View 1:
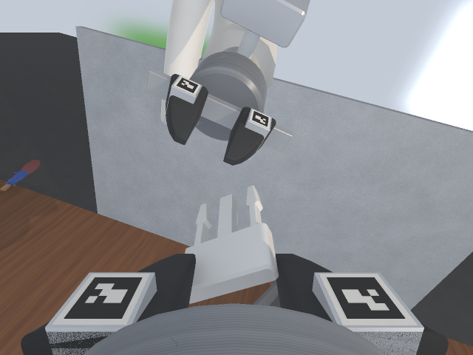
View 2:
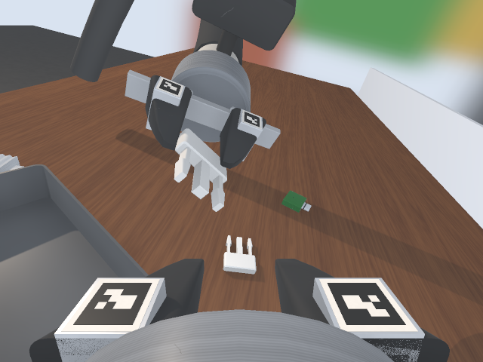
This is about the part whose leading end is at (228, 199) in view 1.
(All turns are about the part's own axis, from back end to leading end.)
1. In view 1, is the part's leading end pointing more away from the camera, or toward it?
Away
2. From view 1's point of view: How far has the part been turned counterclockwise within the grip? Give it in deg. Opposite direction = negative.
26
